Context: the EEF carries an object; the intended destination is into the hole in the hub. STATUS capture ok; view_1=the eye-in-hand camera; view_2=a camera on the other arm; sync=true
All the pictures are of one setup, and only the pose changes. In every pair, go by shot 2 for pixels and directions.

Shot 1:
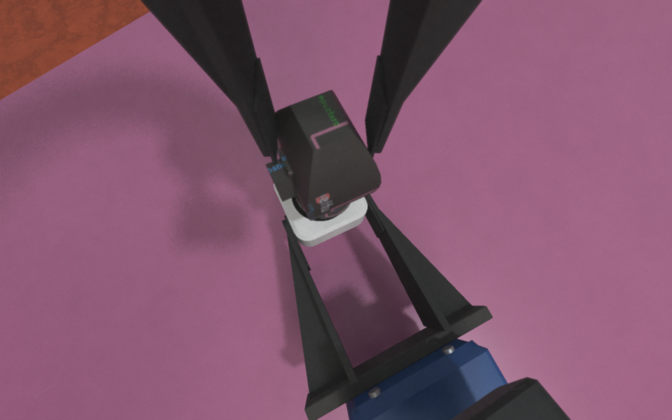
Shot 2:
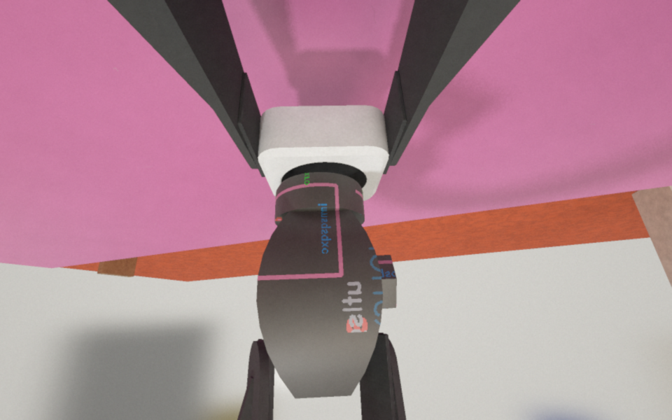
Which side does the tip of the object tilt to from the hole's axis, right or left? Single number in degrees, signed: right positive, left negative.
0.0

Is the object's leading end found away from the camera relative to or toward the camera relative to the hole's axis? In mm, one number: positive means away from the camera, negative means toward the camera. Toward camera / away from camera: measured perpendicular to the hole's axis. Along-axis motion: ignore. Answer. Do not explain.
-1.2

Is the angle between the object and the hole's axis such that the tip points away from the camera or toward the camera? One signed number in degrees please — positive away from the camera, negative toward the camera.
0.0
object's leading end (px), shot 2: [319, 191]
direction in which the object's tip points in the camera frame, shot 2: [-0.04, -0.94, 0.34]

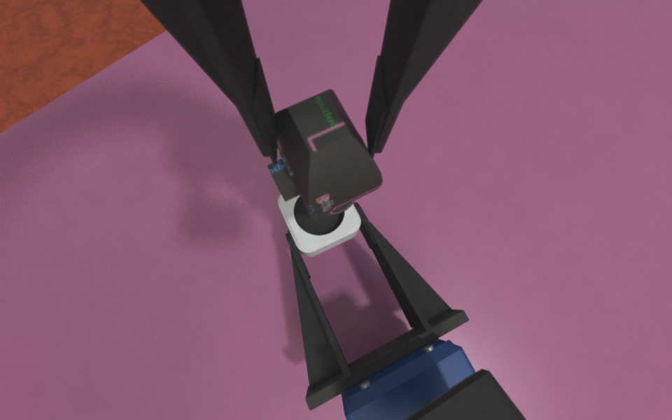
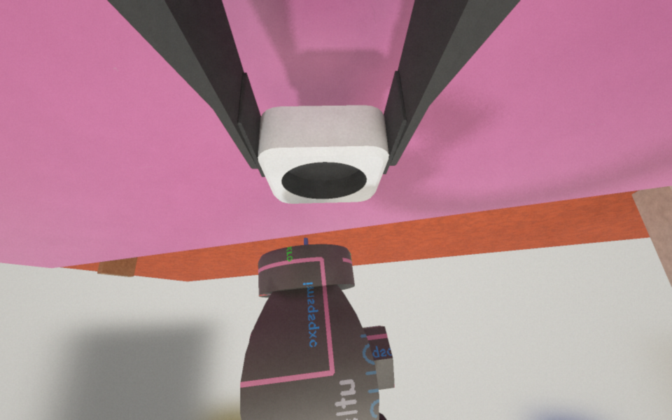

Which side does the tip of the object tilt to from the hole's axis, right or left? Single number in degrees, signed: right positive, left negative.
-4.1

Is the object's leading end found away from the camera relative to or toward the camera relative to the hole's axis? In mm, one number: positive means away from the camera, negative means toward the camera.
0.7

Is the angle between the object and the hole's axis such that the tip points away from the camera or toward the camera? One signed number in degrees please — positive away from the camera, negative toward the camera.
0.7
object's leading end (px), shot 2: [305, 255]
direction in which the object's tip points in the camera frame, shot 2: [-0.11, -0.93, 0.35]

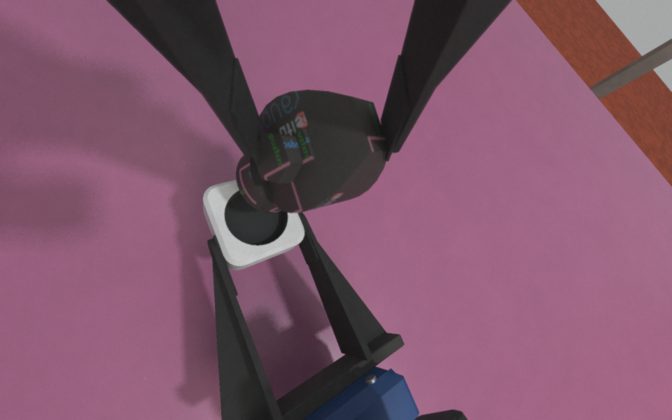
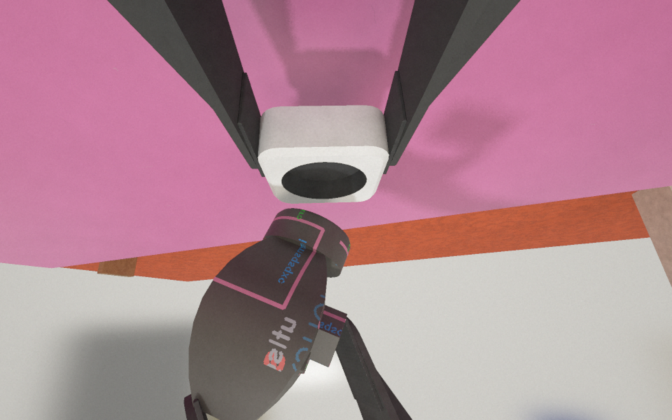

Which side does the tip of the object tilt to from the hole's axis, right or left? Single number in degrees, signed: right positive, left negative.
23.6

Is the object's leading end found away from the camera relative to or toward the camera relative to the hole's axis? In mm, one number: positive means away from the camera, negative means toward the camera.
9.7

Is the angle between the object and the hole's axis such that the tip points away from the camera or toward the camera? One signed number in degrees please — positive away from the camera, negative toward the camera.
9.5
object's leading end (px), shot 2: [314, 230]
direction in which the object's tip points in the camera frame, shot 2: [0.36, -0.80, 0.47]
